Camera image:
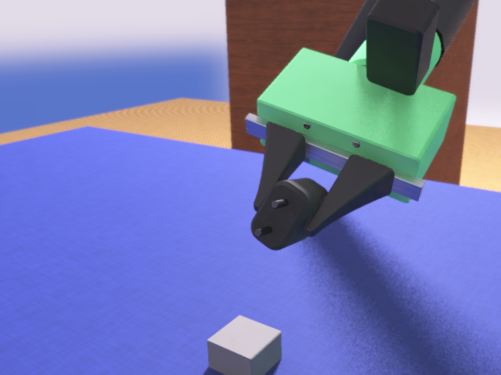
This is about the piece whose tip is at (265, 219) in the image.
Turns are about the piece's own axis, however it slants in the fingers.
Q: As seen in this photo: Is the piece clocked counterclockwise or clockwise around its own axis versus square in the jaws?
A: clockwise
